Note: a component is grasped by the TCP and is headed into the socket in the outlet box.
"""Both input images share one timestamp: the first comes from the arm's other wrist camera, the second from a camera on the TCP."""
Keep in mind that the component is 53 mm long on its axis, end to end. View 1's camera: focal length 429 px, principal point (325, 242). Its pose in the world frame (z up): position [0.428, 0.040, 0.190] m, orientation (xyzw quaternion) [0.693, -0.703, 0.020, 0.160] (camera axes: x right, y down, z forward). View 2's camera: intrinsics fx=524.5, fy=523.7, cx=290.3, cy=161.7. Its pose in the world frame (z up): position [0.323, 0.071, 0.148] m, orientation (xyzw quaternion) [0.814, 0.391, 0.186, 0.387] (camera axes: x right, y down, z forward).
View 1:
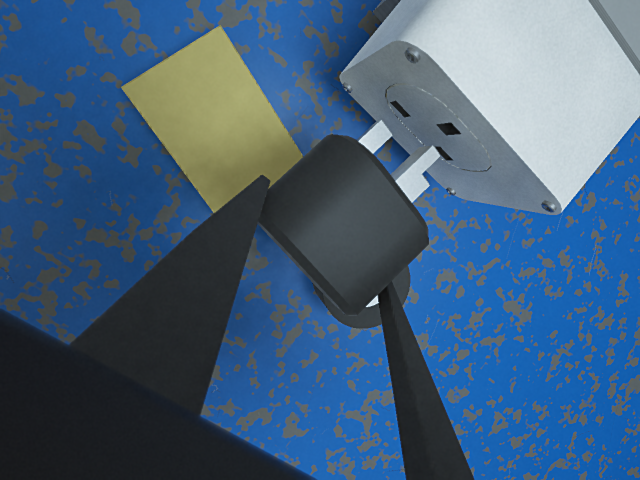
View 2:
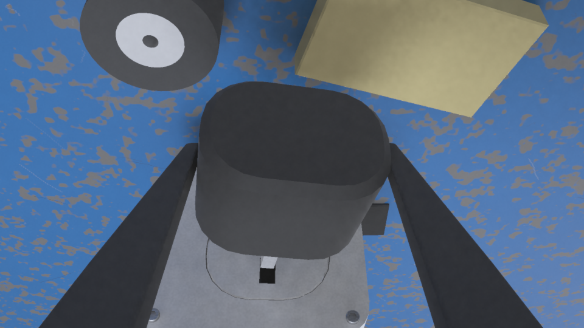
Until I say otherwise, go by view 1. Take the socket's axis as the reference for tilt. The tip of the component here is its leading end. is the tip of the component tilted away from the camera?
yes
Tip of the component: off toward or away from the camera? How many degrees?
Away, 6.2°
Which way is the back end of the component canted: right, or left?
It's canted left.
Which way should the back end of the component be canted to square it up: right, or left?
It should be canted right.
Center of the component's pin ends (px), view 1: (418, 151)
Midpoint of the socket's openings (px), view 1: (436, 130)
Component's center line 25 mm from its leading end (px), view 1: (362, 204)
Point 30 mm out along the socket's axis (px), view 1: (376, 203)
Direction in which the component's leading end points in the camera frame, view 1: [0.72, -0.69, 0.11]
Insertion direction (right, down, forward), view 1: [0.63, -0.77, 0.01]
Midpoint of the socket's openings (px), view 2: (268, 249)
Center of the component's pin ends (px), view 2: (268, 234)
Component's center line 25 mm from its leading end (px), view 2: (280, 192)
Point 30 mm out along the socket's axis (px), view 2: (267, 196)
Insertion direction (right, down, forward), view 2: [-0.02, 0.63, 0.78]
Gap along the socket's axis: 9 mm
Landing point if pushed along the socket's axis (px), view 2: (268, 248)
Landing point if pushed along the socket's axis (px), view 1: (435, 130)
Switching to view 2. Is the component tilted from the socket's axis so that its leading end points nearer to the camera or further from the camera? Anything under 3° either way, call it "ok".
Further
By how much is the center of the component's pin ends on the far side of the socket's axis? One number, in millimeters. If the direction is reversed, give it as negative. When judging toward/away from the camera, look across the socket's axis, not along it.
0
